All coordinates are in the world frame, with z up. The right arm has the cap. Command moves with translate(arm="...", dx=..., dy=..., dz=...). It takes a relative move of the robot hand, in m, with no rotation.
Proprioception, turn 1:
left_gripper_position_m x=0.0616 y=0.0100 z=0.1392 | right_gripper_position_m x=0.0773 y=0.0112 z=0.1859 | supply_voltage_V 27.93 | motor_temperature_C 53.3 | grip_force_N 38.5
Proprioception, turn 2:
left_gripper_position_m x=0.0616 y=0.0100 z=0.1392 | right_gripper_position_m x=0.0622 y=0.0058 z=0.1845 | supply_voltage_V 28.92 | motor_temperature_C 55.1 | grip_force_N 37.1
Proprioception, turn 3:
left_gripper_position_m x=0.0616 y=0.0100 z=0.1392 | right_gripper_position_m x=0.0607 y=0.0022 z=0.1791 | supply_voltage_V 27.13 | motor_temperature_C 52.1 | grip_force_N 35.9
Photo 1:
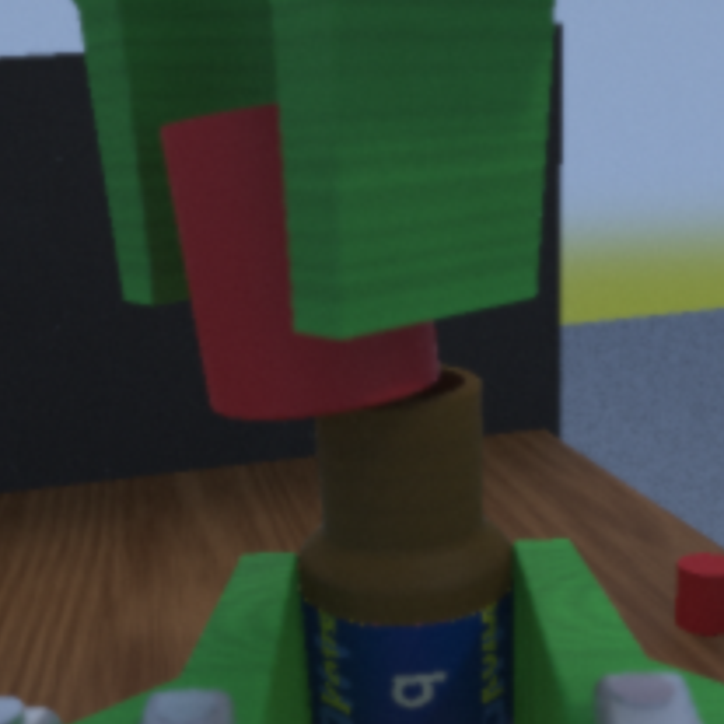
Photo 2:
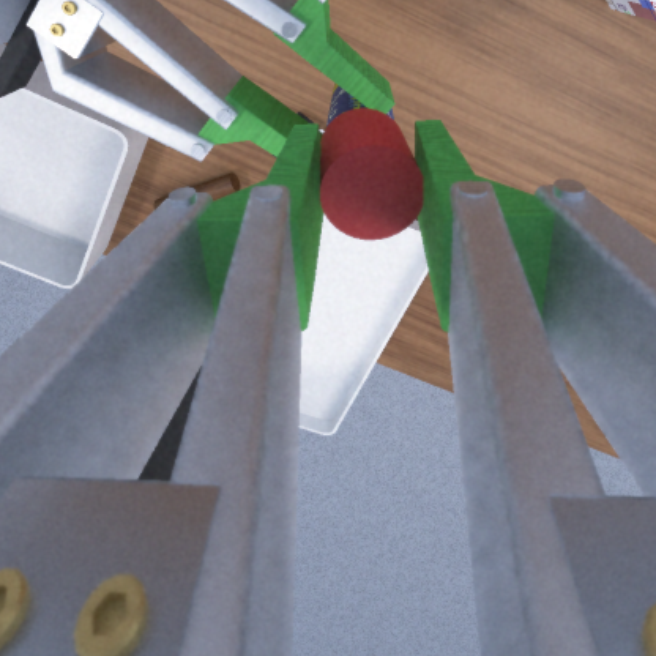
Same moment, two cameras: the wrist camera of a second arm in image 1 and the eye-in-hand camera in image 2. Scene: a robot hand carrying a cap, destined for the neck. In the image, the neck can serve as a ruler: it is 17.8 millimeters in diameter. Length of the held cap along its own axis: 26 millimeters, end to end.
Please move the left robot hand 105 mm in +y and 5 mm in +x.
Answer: translate(arm="left", dx=0.0050, dy=0.1050, dz=0.0000)
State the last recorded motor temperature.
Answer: 52.1 C
